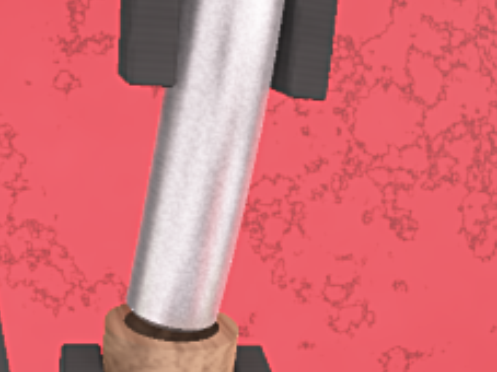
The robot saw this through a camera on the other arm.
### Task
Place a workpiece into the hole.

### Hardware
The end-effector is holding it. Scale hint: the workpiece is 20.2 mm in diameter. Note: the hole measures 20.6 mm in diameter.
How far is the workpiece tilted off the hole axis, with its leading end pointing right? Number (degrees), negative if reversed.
-8
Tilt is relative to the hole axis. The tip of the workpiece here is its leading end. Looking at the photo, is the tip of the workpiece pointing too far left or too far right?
It's pointing too far left.
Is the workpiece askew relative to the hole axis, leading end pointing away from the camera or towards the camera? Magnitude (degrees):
away, 3 degrees
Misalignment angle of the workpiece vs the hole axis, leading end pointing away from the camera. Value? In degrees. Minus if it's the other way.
3
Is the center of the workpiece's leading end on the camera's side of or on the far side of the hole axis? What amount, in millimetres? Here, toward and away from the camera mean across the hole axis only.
far side, 2 mm
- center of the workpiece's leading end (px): [170, 313]
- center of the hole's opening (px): [171, 322]
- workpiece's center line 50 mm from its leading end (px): [217, 79]
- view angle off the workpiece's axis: 66 degrees
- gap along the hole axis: 1 mm
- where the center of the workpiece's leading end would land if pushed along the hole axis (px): [169, 319]
